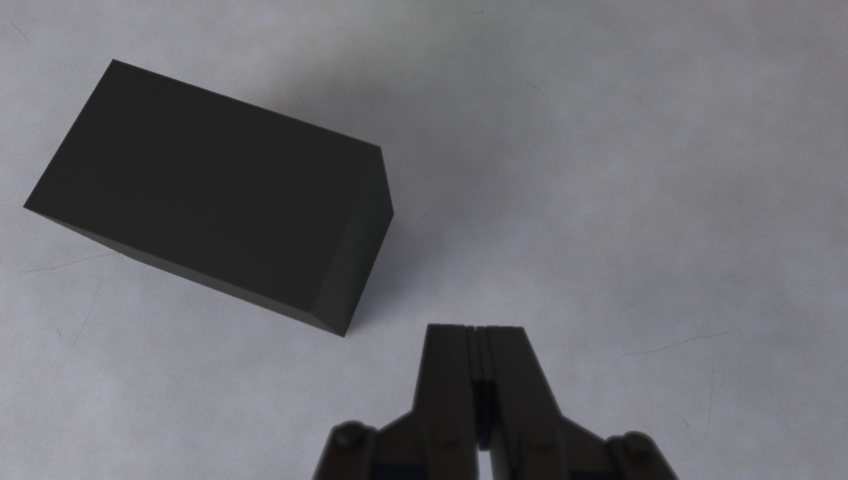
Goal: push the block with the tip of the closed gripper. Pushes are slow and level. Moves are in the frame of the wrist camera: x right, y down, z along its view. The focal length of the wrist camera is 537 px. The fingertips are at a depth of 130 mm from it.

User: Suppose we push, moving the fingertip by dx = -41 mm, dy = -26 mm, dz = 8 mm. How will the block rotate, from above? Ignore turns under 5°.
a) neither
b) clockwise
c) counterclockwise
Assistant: a
